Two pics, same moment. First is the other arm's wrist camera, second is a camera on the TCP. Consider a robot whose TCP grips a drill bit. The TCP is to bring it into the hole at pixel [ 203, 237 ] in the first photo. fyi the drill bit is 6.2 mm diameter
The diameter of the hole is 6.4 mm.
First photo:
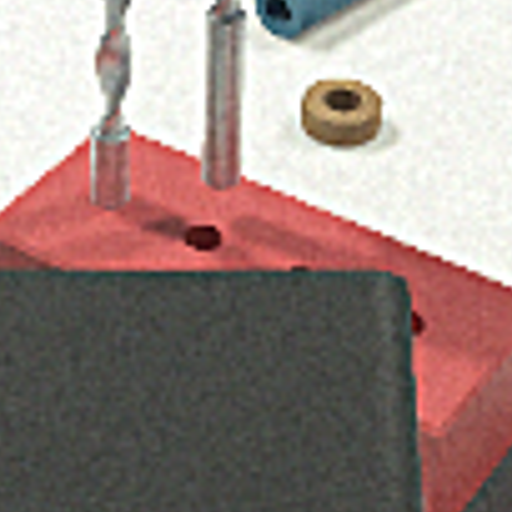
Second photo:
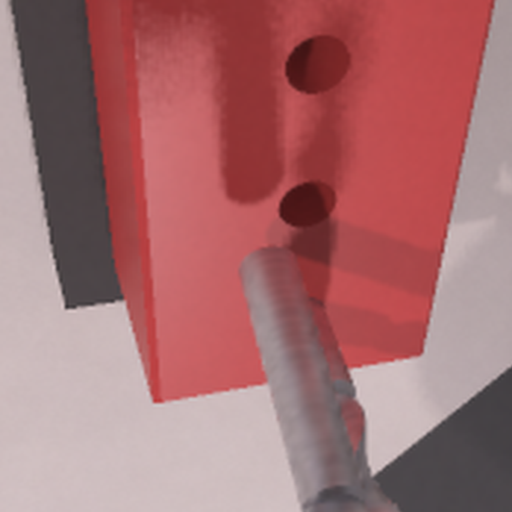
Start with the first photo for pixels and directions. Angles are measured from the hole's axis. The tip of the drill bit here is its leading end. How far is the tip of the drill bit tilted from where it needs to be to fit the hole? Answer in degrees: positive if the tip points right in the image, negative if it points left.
+2°

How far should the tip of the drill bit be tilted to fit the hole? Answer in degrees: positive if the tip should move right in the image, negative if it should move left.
-2°

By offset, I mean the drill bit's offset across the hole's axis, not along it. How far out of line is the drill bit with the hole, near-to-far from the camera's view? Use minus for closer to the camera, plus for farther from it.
+5.8 mm

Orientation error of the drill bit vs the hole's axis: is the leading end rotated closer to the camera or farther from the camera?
Closer

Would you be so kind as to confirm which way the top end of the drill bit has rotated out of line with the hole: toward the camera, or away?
Away
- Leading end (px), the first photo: (221, 181)
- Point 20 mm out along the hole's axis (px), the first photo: (209, 130)
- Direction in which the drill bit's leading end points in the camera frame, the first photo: [-0.01, 0.84, 0.55]
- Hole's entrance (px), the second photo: (307, 204)
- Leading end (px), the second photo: (266, 262)
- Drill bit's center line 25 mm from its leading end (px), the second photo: (323, 466)
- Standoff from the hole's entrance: 0.0064 m
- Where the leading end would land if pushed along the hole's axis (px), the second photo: (251, 219)
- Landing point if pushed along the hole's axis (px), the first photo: (219, 215)

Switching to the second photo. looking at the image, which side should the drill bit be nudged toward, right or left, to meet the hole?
right

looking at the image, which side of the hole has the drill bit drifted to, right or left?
left
